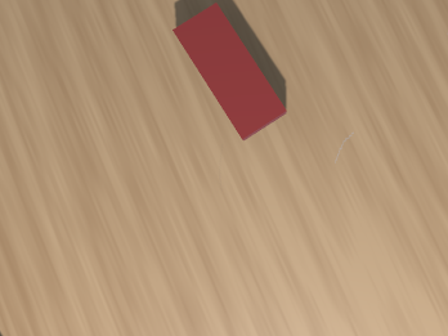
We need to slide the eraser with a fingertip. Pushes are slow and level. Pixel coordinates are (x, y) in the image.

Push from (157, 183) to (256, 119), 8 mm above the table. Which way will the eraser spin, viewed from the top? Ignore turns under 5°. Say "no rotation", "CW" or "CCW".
CCW
